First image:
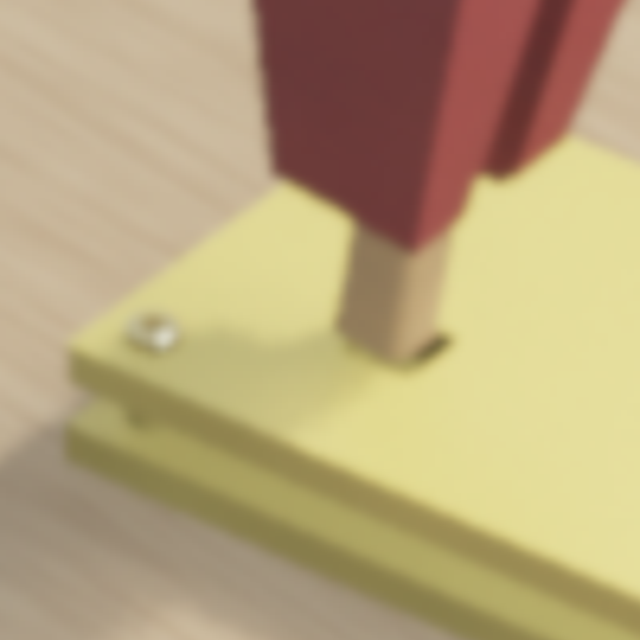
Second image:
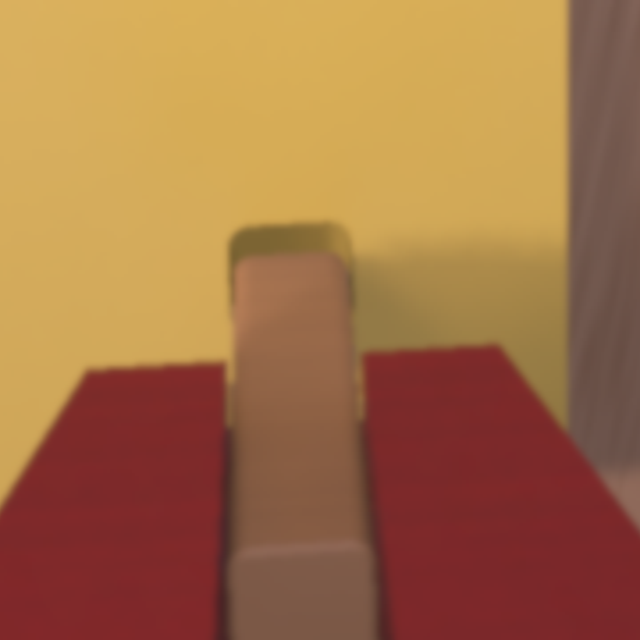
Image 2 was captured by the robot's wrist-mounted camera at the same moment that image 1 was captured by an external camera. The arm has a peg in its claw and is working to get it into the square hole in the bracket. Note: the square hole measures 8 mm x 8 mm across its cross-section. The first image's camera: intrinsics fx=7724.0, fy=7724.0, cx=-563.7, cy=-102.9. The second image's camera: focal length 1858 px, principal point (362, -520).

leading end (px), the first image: (384, 330)
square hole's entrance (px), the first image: (398, 342)
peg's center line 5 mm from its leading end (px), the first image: (392, 287)
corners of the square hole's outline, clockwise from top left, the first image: (334, 347), (387, 307), (462, 338), (409, 379)
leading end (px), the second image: (292, 305)
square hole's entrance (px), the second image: (291, 279)
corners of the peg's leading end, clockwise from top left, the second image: (233, 255), (346, 248), (350, 355), (237, 362)
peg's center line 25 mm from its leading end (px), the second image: (301, 559)
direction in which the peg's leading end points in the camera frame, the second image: [-0.06, -0.09, 0.99]
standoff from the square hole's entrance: 0.6 mm
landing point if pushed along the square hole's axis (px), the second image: (292, 299)
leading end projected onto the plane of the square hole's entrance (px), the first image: (384, 336)
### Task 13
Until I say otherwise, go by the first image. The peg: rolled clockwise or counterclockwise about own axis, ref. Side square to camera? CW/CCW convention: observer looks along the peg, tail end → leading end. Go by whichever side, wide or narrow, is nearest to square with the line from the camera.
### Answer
clockwise
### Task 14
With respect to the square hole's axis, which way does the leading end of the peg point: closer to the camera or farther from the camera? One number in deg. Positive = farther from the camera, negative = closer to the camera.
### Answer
+5
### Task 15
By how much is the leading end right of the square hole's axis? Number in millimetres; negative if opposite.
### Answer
-1.3
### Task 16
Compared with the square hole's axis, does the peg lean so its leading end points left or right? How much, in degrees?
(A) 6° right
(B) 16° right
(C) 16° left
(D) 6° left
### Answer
D
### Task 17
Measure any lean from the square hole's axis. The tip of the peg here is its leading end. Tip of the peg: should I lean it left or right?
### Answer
Right.
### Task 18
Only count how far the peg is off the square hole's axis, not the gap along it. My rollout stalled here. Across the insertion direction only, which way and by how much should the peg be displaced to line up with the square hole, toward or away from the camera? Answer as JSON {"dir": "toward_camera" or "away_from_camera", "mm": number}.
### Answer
{"dir": "toward_camera", "mm": 0.9}
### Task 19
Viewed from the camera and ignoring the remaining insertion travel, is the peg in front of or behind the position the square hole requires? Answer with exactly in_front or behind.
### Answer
behind
